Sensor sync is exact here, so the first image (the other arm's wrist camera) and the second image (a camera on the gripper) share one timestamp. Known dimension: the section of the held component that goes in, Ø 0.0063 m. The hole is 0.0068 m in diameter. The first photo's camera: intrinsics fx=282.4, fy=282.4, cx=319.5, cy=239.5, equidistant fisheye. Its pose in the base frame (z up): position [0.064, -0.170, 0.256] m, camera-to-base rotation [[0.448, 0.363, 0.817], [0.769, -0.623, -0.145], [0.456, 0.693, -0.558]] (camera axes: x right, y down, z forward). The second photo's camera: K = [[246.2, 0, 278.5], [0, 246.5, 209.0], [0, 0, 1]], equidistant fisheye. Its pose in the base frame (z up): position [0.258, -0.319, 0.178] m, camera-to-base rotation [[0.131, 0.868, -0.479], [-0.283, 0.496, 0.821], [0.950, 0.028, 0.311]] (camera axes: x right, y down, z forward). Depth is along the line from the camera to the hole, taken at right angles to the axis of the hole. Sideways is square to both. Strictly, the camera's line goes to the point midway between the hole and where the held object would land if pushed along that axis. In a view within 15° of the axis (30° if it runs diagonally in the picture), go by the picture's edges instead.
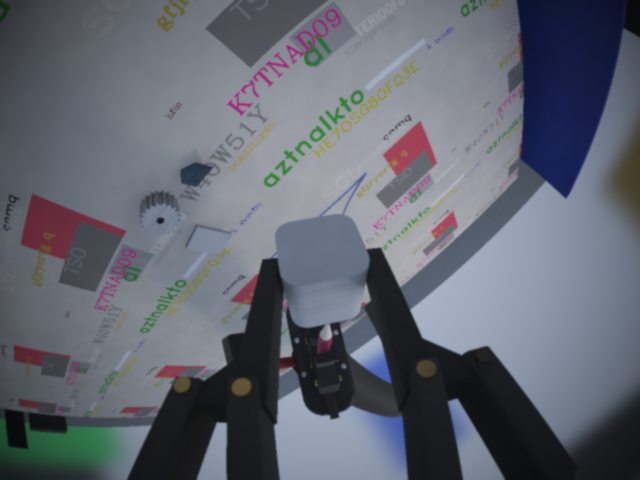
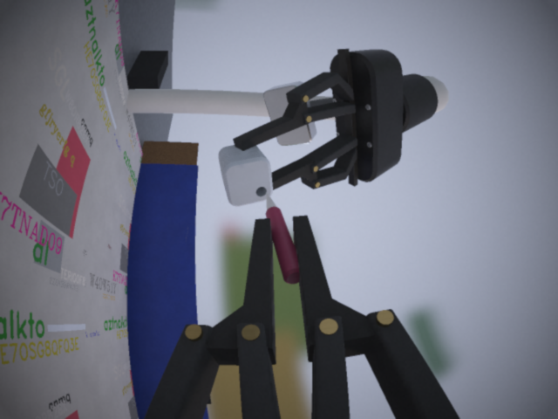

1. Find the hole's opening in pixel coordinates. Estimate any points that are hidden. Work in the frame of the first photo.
(341, 305)
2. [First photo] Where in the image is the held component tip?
(327, 323)
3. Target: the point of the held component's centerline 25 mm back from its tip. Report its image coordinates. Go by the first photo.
(325, 337)
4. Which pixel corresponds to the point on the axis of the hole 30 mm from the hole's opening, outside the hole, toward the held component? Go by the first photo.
(339, 332)
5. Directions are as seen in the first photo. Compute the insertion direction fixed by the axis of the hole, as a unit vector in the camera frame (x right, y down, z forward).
[-0.03, -0.66, -0.75]
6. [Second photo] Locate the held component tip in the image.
(267, 194)
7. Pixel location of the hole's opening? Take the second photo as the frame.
(261, 191)
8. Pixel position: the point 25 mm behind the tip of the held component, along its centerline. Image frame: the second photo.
(275, 219)
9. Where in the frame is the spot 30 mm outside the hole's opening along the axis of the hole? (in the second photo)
(275, 217)
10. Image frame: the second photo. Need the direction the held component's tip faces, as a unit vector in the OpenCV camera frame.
[-0.19, -0.50, 0.85]
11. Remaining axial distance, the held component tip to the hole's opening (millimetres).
15.8 mm
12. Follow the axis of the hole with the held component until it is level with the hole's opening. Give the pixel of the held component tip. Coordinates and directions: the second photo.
(260, 182)
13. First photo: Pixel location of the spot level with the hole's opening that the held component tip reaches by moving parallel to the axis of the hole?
(327, 308)
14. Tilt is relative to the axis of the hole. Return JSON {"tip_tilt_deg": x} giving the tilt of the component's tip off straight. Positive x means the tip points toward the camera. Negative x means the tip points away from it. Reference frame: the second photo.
{"tip_tilt_deg": -4.3}
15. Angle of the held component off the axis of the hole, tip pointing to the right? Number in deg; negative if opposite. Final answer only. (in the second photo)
5.8
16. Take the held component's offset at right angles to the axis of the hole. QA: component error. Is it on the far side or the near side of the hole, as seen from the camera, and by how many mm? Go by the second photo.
Near side, 5.8 mm
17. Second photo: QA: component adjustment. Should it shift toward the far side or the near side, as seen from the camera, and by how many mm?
Far side, 5.8 mm
